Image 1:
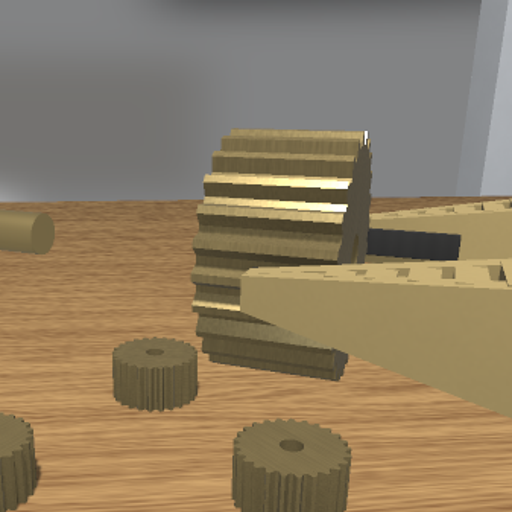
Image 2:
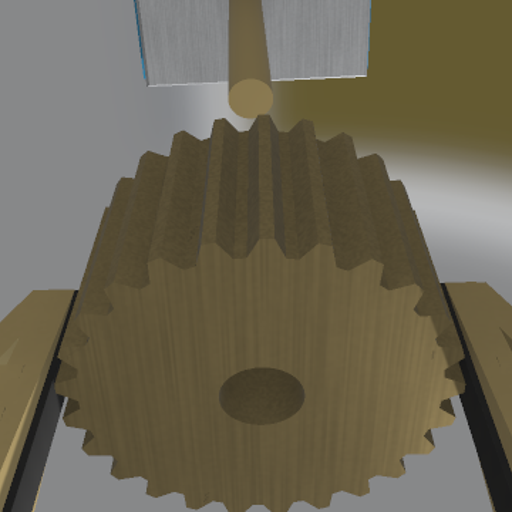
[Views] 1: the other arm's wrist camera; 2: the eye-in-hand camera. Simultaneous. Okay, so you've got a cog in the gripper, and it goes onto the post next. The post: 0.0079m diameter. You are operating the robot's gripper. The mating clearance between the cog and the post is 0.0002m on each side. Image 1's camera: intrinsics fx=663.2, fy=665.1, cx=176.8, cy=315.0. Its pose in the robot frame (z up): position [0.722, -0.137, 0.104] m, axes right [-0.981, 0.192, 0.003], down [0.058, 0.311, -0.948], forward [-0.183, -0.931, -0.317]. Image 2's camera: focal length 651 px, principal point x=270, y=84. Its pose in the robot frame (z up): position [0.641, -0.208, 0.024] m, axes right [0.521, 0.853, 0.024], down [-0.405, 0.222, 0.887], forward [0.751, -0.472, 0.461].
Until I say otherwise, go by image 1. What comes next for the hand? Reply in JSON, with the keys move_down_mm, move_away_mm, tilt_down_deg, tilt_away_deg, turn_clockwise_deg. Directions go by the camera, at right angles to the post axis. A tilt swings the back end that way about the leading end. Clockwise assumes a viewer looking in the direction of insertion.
{"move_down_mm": 0.7, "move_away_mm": 0.2, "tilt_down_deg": 0, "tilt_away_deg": -2, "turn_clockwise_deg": 0}
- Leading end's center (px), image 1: x=231, y=248
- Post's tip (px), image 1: x=43, y=234
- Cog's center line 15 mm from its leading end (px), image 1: x=320, y=256
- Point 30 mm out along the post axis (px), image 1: x=188, y=248
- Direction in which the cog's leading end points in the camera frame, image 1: [-0.93, -0.12, 0.35]
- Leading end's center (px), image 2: x=260, y=251
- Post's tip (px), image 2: x=250, y=99
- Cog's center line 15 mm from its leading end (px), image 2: x=261, y=351
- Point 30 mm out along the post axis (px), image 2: x=257, y=206
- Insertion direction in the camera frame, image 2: [-0.06, -0.46, 0.89]
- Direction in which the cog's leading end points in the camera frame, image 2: [-0.02, -0.46, 0.89]
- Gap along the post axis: 37.9 mm
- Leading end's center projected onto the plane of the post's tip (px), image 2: x=251, y=102
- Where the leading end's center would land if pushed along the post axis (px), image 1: x=42, y=230

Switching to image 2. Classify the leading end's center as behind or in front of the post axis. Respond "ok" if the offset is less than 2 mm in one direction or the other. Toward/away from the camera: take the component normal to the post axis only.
ok

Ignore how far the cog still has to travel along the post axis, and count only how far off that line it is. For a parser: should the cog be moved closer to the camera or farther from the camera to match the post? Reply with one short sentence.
It should be moved closer to the camera.
